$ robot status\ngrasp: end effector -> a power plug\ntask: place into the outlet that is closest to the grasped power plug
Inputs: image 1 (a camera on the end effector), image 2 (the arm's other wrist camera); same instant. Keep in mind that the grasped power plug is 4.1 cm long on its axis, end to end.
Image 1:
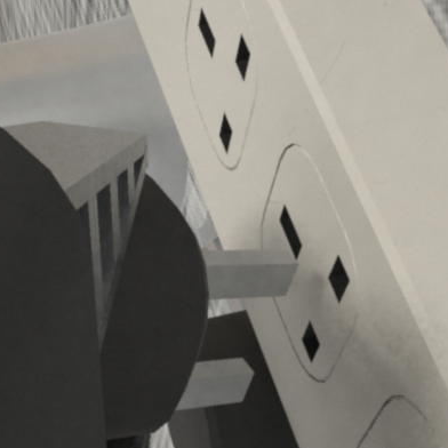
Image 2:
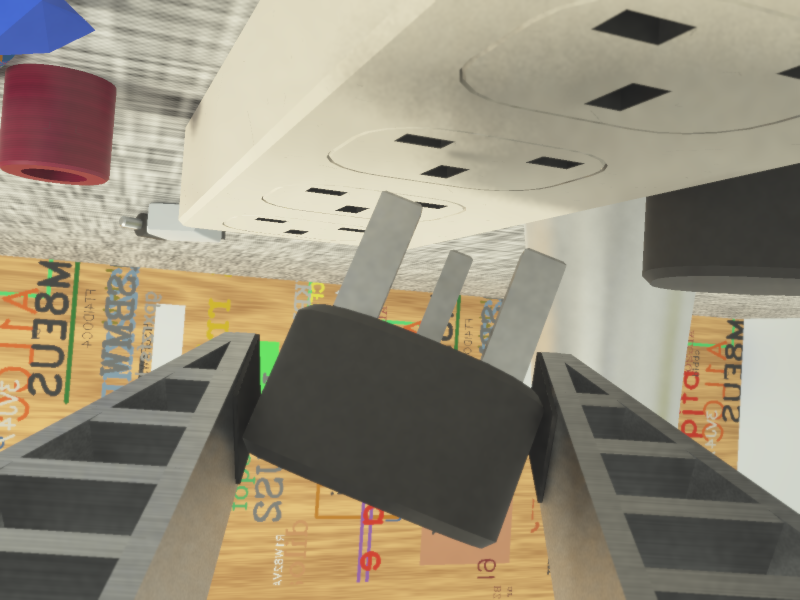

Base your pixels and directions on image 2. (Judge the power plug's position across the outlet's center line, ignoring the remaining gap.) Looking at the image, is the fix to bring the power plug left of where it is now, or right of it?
The fix is to bring it left.
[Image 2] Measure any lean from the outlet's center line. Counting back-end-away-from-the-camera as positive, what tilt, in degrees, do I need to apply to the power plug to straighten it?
11 degrees
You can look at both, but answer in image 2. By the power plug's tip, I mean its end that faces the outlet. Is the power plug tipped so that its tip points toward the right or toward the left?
Its tip points toward the right.
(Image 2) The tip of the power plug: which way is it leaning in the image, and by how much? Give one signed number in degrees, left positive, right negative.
-18°
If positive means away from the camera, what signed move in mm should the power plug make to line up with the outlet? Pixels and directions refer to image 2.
+2.3 mm
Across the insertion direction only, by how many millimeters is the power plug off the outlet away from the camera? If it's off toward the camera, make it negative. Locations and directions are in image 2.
-2.3 mm
